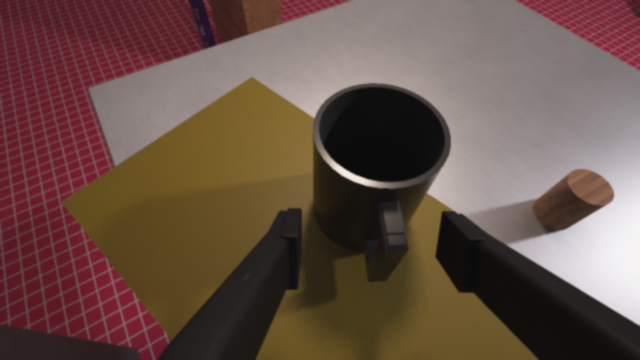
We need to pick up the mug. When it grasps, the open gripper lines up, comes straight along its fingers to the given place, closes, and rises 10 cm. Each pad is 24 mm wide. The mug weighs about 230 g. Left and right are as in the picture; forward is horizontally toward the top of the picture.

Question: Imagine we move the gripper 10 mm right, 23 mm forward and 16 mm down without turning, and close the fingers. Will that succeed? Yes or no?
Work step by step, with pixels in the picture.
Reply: Open fingertips: (321, 206) and (438, 208)
Their height above the table: 64 mm
Way in: clear.
The fingers overlap it by 35 mm from their tips.
Width at the pads: 55 mm
Once gripped, the pads press on it head-on.
Weight: about 230 g
Center of mass: (368, 186)
The pads can hold that.
Answer: Yes
